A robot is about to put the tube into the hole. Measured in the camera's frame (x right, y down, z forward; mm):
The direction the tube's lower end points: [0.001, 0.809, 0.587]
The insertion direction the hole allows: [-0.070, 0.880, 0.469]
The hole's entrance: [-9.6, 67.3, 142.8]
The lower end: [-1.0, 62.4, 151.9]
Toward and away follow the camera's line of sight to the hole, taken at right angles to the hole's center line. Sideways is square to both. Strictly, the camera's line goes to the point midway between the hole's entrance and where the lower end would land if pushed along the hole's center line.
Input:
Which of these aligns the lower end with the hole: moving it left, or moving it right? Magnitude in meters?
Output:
left, 0.0082 m
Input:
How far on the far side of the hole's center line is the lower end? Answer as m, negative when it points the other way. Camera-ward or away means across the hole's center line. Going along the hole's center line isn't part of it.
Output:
0.0107
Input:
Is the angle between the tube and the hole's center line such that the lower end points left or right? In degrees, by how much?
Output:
right, 3.7°
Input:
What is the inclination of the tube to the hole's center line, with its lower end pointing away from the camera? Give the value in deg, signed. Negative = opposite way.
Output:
8.1
